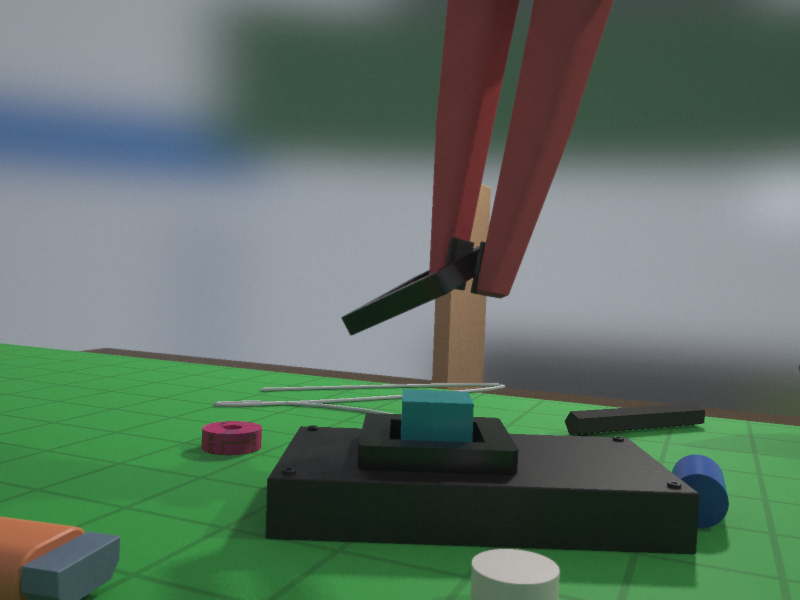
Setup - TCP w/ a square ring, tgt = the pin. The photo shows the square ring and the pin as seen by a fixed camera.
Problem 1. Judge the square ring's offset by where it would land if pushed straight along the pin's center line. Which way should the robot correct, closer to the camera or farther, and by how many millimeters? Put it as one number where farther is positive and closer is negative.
-22 mm
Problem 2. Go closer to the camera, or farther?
Closer.
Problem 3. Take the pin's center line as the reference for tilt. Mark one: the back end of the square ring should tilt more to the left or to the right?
right
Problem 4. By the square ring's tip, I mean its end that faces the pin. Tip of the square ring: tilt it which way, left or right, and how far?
29° to the left
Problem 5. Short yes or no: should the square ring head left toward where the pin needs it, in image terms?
No
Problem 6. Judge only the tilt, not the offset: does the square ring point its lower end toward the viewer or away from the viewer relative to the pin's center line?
Away
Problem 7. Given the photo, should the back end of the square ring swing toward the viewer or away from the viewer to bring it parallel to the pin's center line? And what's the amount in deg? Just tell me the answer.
Away, 2°
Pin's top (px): (436, 396)
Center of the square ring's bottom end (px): (433, 293)
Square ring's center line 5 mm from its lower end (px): (427, 281)
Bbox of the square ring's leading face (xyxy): [347, 250, 517, 337]
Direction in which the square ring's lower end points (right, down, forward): [0.45, 0.89, 0.05]
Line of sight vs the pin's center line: 80°
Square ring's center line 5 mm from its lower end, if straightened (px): (434, 279)
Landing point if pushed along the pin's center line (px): (430, 385)
